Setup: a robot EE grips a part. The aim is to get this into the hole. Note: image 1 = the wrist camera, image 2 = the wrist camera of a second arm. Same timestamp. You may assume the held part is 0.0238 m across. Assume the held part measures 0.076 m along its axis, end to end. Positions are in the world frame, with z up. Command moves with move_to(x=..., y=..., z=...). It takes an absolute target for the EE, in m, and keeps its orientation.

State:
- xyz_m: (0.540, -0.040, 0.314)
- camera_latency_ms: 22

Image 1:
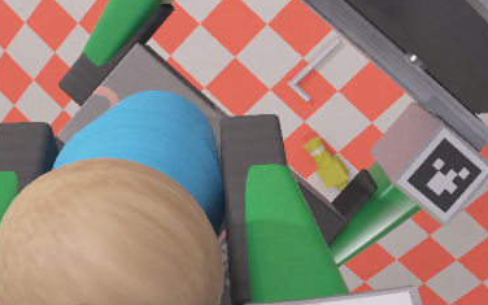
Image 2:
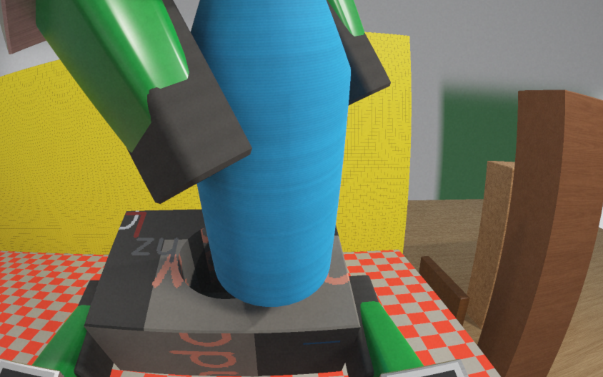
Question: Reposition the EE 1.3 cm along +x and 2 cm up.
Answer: move_to(x=0.553, y=-0.040, z=0.334)

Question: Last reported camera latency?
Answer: 22 ms
